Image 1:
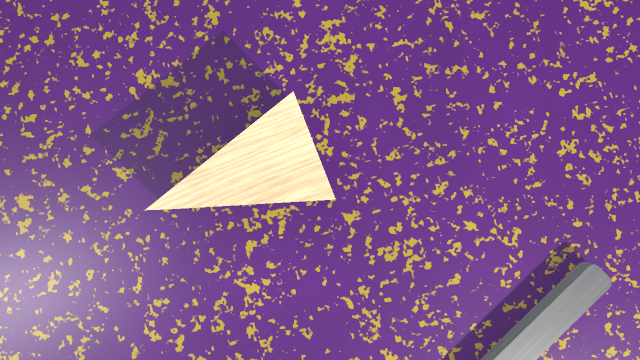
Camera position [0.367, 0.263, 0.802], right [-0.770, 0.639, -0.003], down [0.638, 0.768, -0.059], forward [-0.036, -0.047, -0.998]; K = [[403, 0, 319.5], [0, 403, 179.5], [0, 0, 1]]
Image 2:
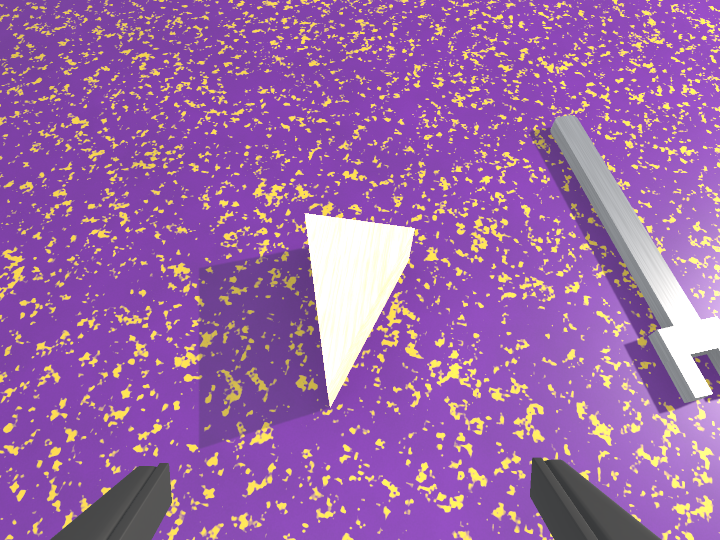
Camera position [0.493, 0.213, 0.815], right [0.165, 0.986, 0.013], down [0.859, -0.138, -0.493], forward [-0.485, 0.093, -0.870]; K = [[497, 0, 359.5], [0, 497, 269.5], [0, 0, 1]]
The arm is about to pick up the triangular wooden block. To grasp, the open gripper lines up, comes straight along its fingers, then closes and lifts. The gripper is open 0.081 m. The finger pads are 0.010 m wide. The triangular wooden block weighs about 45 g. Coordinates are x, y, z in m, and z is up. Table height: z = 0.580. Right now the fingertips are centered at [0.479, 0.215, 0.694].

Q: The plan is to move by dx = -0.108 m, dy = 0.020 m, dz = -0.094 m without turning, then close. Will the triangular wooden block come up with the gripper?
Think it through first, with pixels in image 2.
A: Open fingertips: [275, 267] and [438, 266]
Their height above the table: 0.020 m
Way in: clear.
The fingers overlap it by 0.019 m from their tips.
Width at the pads: 0.045 m
Once gripped, the pads press on it about 20° from head-on.
Weight: about 45 g
Center of mass: [350, 285]
The pads can hold that.
Answer: Yes.
